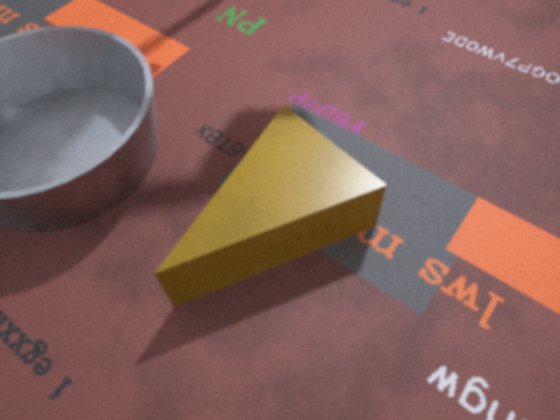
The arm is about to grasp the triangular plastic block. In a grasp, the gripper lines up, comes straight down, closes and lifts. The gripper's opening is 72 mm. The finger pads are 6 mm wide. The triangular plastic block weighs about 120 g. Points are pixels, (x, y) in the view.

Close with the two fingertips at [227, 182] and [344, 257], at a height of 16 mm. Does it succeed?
Yes
